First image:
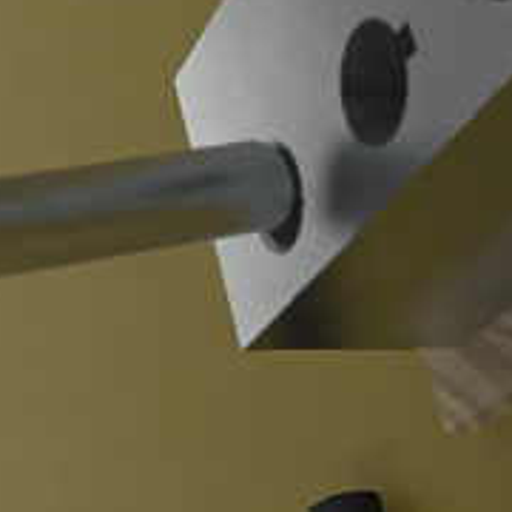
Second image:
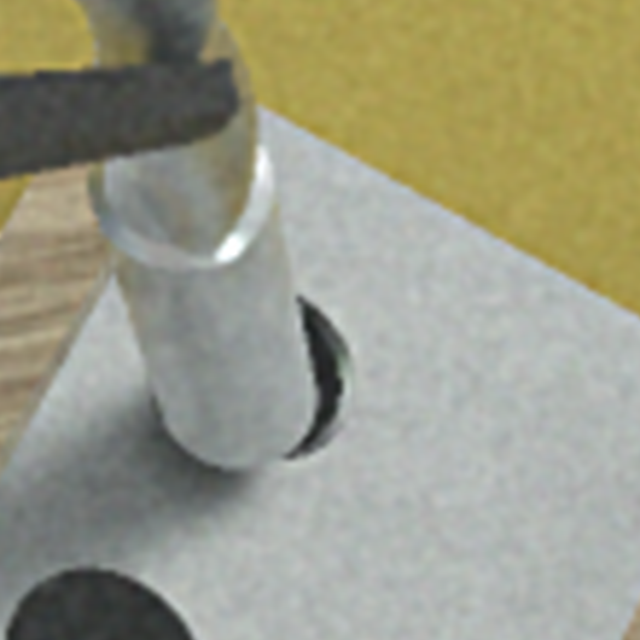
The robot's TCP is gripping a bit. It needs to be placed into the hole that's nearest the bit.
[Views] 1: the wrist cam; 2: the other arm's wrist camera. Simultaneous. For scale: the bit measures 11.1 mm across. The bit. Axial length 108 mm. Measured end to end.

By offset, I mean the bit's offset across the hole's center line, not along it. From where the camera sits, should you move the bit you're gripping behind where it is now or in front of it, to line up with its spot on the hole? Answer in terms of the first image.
Behind

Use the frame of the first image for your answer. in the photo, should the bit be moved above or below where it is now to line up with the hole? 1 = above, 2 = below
2

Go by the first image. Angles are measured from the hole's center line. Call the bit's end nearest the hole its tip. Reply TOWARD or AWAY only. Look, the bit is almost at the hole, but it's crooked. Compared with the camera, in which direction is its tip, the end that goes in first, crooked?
AWAY

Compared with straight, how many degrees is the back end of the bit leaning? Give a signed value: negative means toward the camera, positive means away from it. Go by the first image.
-20°

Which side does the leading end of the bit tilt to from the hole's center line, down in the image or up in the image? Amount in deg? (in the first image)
up, 7°

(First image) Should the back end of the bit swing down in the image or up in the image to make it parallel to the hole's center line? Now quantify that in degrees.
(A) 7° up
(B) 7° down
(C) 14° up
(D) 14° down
A
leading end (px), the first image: [263, 184]
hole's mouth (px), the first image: [276, 197]
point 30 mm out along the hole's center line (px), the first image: [37, 199]
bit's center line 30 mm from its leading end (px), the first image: [60, 217]
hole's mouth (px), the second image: [260, 368]
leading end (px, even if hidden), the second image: [237, 398]
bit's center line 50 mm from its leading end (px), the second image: [175, 171]
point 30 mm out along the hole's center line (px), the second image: [390, 208]
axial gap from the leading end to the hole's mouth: 3.7 mm
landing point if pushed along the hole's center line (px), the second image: [223, 416]
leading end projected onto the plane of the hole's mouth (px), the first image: [293, 184]

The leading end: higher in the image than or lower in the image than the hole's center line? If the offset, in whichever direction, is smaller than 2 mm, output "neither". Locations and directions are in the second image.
lower

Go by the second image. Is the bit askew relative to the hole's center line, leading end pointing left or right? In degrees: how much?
right, 21°

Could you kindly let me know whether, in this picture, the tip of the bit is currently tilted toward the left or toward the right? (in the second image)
The tip is tilted toward the right.

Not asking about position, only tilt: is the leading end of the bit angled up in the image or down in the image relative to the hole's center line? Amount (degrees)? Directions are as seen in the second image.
up, 3°
